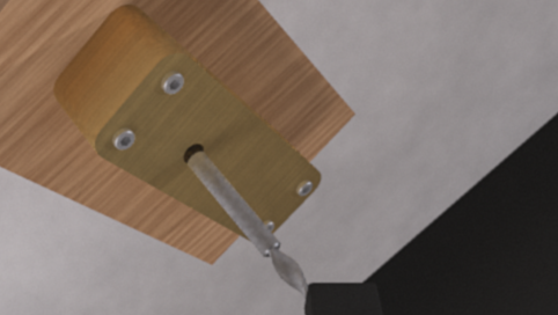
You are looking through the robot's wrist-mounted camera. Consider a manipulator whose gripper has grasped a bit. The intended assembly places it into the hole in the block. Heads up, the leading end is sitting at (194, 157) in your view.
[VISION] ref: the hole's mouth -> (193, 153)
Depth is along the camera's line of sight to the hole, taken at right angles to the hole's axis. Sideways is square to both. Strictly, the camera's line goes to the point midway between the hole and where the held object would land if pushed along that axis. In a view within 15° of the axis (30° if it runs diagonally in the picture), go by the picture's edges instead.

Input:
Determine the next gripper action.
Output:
Swing the bit's back end 12 deg toward the camera, pivoting on its leading end. Shift the bit 0.6 mm toward the camera. Then guide it straight in.

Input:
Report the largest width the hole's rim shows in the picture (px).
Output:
22

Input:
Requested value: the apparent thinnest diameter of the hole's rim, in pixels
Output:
14

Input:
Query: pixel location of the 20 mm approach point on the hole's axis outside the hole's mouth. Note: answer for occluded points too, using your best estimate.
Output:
(246, 213)

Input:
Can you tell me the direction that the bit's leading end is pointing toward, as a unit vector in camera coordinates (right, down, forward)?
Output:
[-0.58, -0.74, 0.35]

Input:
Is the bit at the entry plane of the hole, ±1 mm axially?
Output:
yes

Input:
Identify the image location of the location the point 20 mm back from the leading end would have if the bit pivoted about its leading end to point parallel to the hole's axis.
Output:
(248, 217)

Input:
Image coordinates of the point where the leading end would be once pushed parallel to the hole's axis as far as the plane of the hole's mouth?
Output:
(193, 156)

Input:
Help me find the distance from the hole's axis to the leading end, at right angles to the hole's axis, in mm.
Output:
0.7
